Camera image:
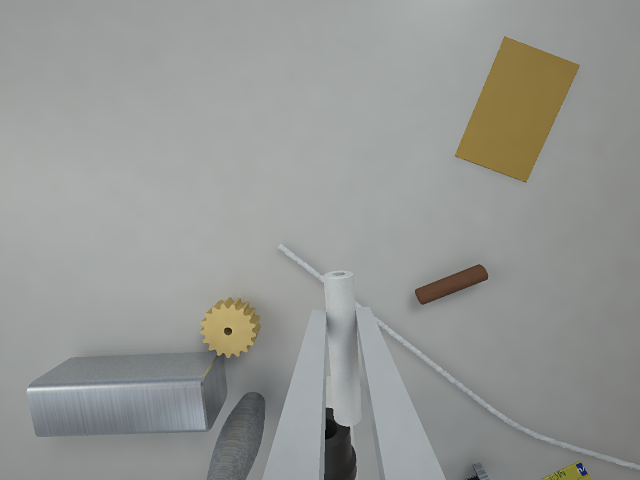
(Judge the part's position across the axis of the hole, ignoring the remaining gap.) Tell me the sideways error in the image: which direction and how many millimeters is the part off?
Right, 12.6 mm

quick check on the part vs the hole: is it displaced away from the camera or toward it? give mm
toward the camera, 1.3 mm

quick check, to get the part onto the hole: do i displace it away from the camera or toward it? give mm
away from the camera, 1.3 mm
